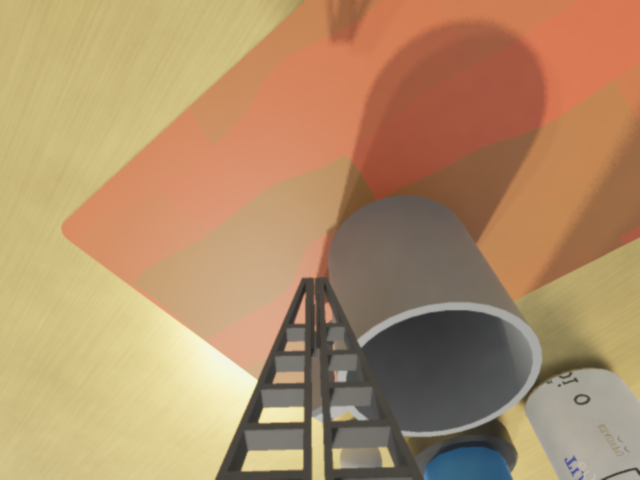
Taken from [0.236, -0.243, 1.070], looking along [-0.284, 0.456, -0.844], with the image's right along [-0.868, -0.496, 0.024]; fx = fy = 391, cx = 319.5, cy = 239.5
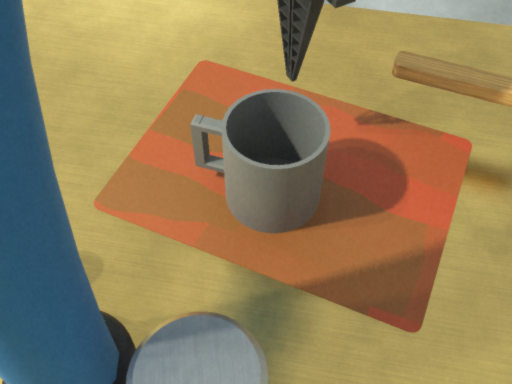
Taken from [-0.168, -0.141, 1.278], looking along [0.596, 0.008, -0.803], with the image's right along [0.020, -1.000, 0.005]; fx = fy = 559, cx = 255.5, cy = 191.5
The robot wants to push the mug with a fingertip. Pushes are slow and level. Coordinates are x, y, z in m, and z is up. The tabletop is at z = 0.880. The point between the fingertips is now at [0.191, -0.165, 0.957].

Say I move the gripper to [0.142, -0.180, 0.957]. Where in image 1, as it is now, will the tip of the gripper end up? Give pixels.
[444, 302]

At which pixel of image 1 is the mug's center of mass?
[401, 304]

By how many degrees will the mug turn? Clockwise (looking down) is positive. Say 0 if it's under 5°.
21

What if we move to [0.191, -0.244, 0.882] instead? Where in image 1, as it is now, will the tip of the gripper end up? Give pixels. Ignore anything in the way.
[400, 50]

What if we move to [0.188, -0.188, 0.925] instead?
[347, 198]

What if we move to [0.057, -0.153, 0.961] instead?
[550, 413]

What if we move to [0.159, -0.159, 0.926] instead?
[368, 275]

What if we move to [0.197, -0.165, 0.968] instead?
[299, 295]

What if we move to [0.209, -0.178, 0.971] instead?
[286, 260]

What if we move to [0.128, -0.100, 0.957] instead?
[361, 422]

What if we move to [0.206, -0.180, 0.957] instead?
[297, 234]
